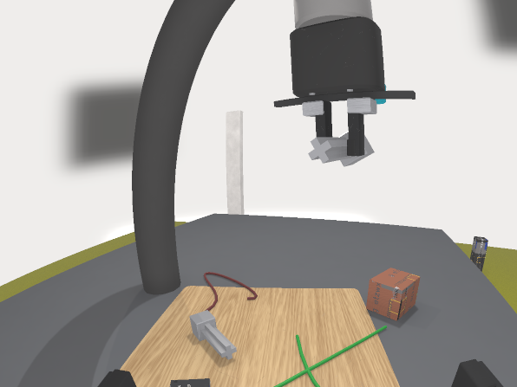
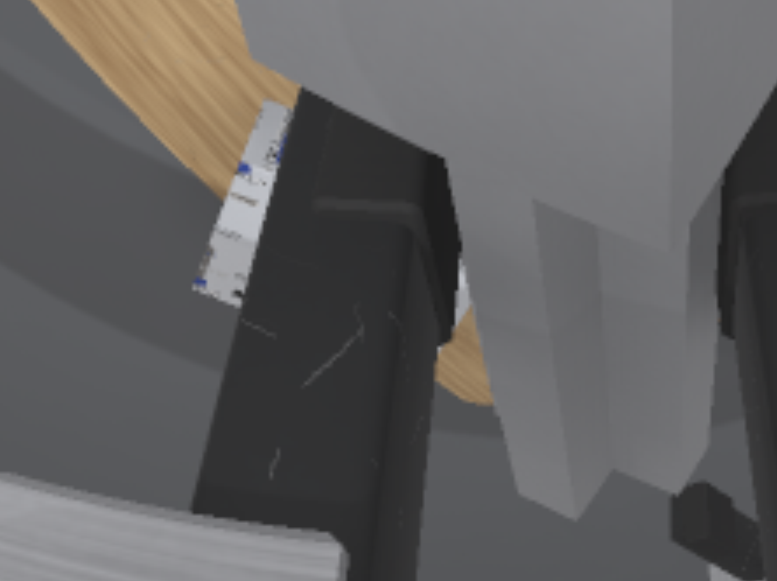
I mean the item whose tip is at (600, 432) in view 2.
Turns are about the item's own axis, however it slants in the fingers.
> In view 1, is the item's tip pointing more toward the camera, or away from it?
toward

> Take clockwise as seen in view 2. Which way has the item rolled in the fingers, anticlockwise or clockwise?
clockwise

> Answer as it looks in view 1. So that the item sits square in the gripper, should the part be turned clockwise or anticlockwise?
clockwise

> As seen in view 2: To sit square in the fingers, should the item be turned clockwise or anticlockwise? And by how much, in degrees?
anticlockwise, 30°
